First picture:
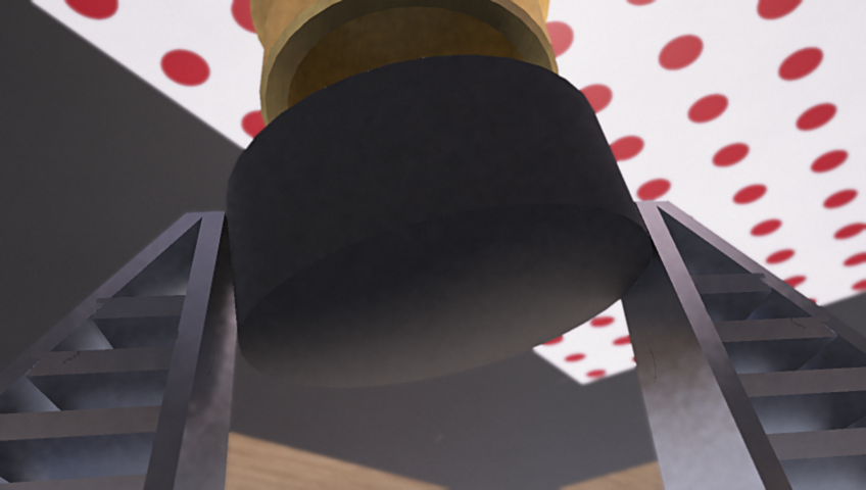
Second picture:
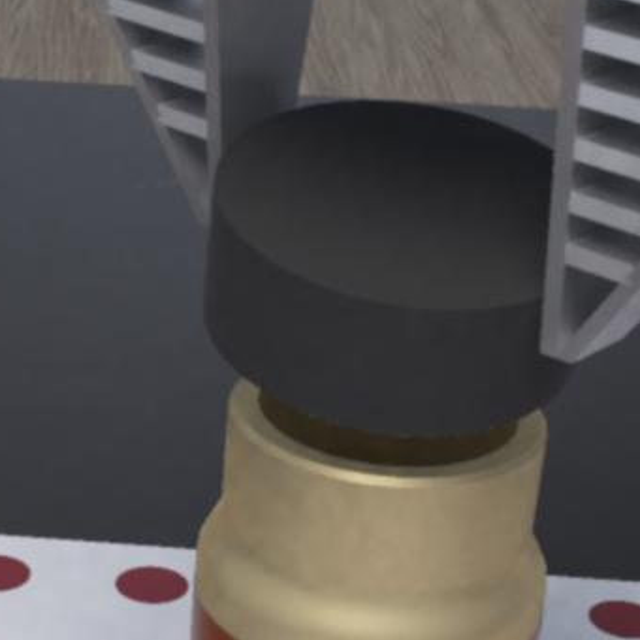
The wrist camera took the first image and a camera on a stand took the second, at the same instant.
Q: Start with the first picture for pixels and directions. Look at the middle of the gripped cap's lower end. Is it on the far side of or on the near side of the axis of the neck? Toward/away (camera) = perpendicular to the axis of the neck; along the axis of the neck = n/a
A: Far side
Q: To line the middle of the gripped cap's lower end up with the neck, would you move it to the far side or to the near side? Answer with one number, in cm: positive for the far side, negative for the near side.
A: -0.13
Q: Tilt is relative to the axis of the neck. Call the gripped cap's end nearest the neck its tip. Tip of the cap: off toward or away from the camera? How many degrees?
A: Toward, 8°
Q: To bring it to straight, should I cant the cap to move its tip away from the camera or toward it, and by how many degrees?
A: Tip away from the camera, 8°
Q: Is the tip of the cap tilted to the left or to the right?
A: The tip is tilted to the left.
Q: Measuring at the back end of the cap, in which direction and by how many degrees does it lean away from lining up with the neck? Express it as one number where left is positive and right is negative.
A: -8°
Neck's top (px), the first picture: (412, 113)
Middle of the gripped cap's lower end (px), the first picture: (418, 188)
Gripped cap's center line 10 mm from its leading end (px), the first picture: (439, 270)
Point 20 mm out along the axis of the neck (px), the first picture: (425, 256)
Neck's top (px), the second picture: (388, 406)
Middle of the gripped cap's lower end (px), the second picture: (390, 322)
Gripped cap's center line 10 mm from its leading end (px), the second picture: (404, 240)
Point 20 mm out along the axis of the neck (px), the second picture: (407, 230)
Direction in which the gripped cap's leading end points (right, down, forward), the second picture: [-0.10, 0.75, 0.65]
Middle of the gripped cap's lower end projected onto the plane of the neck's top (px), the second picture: (381, 410)
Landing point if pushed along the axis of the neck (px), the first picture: (412, 122)
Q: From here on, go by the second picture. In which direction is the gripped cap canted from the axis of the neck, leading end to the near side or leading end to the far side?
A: Far side
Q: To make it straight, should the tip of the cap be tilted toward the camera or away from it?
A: The tip should be tilted 11° toward the camera.
